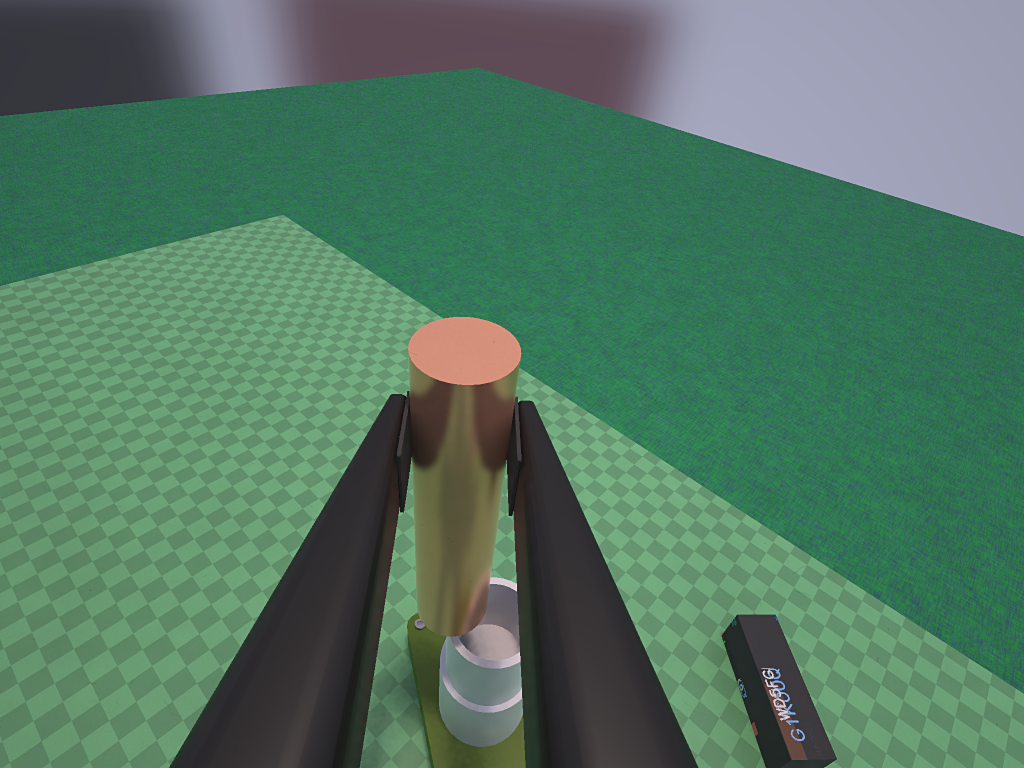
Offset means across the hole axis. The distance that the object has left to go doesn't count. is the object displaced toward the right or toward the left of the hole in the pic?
toward the left
